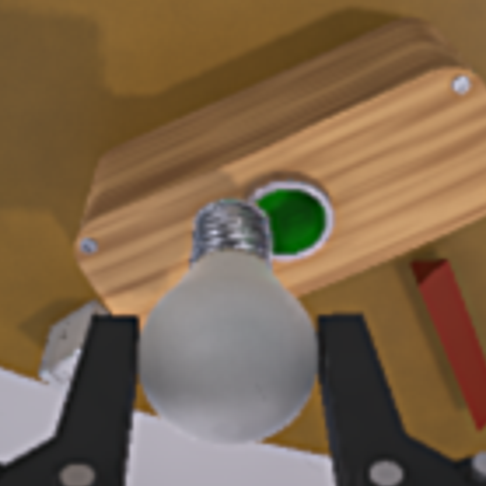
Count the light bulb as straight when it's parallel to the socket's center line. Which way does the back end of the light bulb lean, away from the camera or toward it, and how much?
Away from the camera, 8.6 degrees.

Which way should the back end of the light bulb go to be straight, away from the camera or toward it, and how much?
Toward the camera, 8.6 degrees.

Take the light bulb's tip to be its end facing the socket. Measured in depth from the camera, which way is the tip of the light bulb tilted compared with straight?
Toward the camera

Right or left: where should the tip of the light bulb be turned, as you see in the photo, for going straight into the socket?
left

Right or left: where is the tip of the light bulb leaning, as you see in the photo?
right

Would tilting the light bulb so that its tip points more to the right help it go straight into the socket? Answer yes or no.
no

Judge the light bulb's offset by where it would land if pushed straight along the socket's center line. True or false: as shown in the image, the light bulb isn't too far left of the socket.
False

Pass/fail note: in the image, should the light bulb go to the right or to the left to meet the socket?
To the right

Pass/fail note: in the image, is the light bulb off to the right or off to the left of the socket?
Off to the left

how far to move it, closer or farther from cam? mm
farther, 4.6 mm

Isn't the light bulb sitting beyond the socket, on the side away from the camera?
No

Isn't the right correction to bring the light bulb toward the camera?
No
